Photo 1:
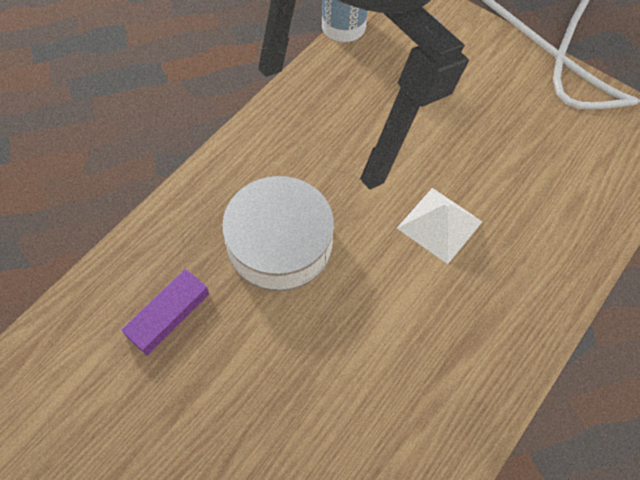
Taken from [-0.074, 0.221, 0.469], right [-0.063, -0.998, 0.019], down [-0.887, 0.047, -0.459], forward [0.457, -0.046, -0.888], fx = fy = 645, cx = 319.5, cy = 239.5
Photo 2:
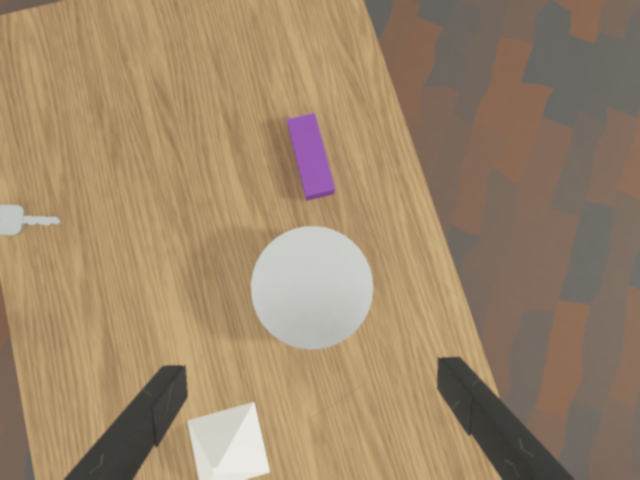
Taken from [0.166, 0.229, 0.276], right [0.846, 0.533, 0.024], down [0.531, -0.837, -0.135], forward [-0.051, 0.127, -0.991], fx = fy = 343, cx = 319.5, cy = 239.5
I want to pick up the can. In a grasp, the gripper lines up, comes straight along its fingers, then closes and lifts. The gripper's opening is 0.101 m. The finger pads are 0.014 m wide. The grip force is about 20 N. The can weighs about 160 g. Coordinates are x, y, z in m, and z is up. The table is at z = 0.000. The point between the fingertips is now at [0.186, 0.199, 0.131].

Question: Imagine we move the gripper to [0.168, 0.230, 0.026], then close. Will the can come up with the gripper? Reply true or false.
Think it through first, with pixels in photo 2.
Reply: Open fingertips: [245, 289] and [384, 286]
Their height above the table: 0.026 m
Way in: clear.
The fingers overlap it by 0.011 m from their tips.
Width at the pads: 0.084 m
Once gripped, the pads press on it head-on.
Weight: about 160 g
Center of mass: [312, 286]
The pads can hold that.
Answer: true

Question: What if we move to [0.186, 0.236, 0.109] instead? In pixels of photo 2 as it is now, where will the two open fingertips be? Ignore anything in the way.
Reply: [249, 299] and [457, 293]

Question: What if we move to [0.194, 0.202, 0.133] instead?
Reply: [208, 385] and [460, 377]
